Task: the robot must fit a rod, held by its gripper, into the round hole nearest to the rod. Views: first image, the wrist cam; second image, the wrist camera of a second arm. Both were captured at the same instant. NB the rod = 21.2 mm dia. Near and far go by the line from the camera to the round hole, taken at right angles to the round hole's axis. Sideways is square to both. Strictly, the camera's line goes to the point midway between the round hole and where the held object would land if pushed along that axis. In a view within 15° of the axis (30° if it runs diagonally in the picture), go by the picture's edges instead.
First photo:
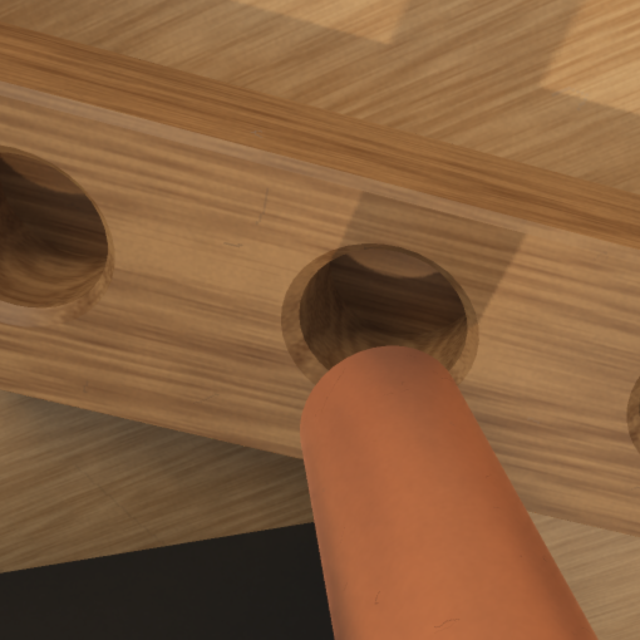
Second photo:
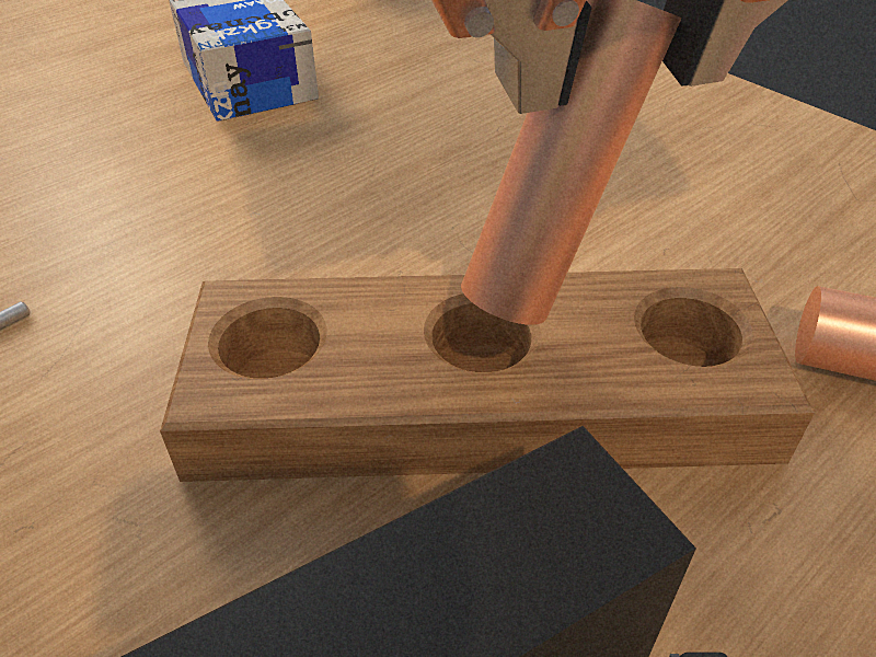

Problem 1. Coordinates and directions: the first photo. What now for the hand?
Swing the rod's back end 18° left and 18° farther from the camera, pivoting on its tip. Move the rod 5 mm left and 4 mm closer to the camera. Then push it straight in.
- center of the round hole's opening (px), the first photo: (380, 331)
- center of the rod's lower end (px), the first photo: (382, 420)
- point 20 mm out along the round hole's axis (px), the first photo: (343, 420)
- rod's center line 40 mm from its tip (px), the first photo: (452, 616)
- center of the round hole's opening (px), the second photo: (481, 330)
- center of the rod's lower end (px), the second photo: (504, 300)
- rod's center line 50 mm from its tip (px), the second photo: (592, 89)
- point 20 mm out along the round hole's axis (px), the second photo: (485, 267)
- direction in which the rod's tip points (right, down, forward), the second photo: [-0.32, 0.84, 0.43]
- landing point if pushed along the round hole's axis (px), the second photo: (501, 341)
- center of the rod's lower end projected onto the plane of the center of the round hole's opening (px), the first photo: (403, 361)
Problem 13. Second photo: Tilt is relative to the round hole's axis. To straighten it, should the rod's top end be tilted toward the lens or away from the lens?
Toward the lens, 18 degrees.
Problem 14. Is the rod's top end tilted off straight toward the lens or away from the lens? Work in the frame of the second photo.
Away from the lens, 18 degrees.
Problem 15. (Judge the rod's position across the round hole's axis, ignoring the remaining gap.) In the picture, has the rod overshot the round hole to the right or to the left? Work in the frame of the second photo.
It has overshot to the right.
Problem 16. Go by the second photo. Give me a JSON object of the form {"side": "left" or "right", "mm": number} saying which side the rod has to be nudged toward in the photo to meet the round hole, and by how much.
{"side": "left", "mm": 5}
